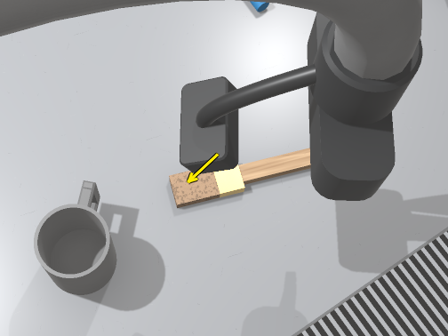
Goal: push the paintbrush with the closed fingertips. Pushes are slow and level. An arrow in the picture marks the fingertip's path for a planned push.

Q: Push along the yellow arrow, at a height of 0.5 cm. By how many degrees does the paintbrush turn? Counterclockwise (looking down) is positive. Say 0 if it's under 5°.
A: 11
